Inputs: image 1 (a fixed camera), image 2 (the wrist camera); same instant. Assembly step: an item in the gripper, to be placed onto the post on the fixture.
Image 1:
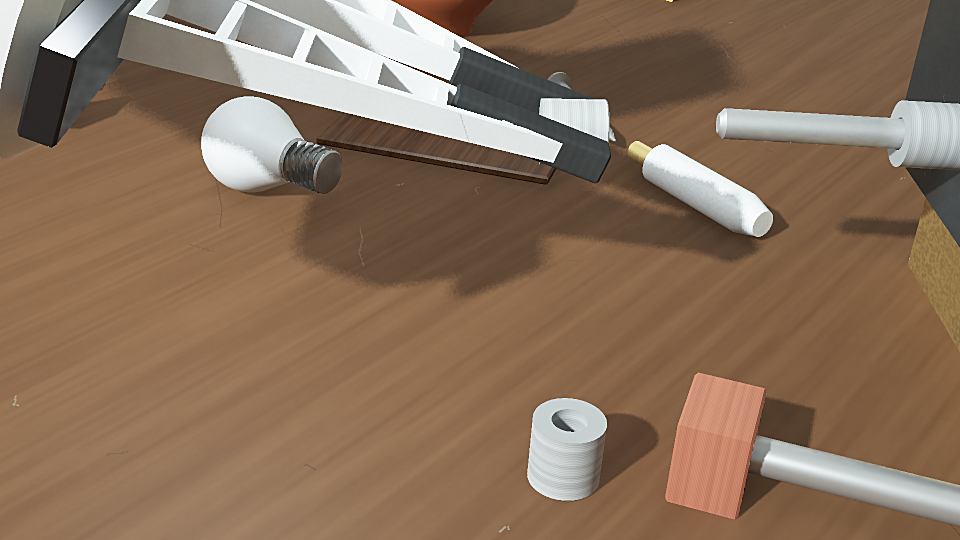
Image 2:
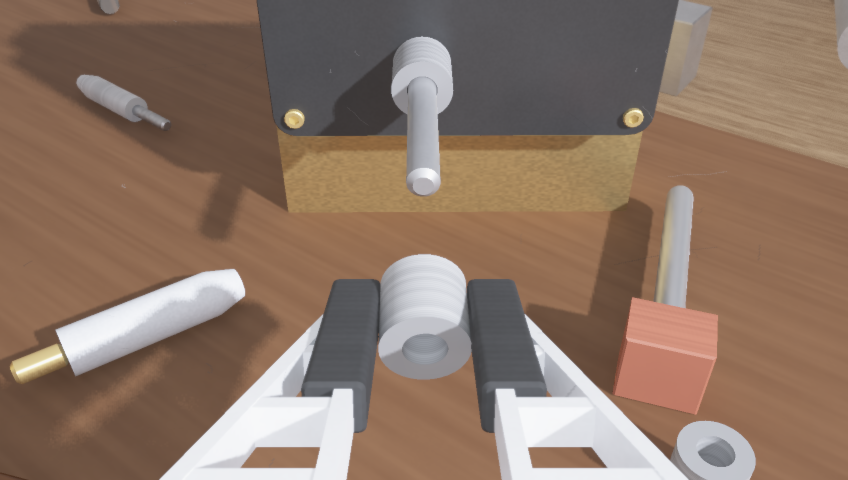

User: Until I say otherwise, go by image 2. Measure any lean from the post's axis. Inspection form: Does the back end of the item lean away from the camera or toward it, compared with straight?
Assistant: The back end leans 2° away from the camera.

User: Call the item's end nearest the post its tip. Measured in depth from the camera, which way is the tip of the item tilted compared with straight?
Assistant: Toward the camera

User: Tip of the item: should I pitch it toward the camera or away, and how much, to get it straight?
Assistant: Away, 2°

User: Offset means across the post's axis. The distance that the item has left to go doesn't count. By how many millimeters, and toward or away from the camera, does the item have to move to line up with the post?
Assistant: 3.7 mm toward the camera.

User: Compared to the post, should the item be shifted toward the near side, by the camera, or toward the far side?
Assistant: Toward the near side, 3.7 mm.
